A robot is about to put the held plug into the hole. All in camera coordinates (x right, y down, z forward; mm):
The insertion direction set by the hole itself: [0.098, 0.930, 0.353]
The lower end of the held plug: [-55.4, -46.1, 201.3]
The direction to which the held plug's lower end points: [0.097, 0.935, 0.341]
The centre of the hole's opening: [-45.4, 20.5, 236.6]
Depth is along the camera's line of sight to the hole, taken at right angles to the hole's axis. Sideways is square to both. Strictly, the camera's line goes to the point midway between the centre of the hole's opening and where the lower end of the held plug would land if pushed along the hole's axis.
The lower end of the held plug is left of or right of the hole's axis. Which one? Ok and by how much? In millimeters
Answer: 4.9 mm left

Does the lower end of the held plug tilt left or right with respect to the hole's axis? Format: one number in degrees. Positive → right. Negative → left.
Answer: 0

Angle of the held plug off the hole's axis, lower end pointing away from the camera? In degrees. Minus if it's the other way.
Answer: -1

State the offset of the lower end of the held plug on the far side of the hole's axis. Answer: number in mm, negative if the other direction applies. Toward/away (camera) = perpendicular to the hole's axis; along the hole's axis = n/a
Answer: -8.4
